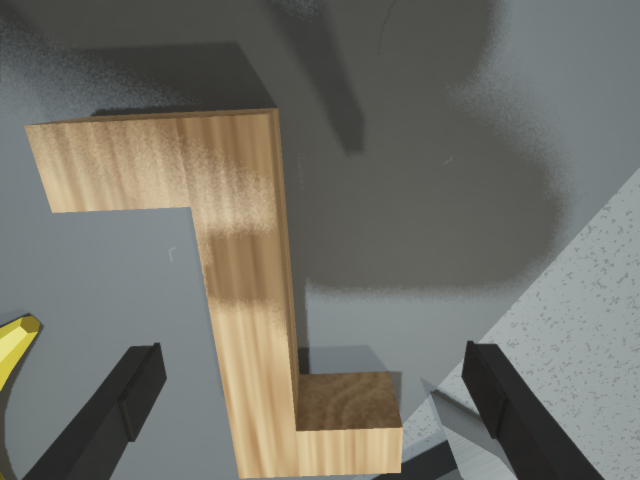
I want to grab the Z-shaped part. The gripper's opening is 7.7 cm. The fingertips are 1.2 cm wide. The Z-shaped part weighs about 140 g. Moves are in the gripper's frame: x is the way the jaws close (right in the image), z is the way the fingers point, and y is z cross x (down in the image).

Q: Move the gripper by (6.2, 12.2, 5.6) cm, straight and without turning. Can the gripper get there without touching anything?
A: No.

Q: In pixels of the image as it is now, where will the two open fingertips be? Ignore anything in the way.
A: (363, 477) and (512, 476)

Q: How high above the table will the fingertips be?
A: 1.9 cm

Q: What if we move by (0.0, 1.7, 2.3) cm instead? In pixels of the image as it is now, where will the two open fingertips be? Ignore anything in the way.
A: (198, 355) and (431, 353)

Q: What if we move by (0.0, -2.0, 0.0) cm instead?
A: (150, 292) and (475, 290)

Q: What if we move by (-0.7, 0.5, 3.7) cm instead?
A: (187, 301) and (405, 299)
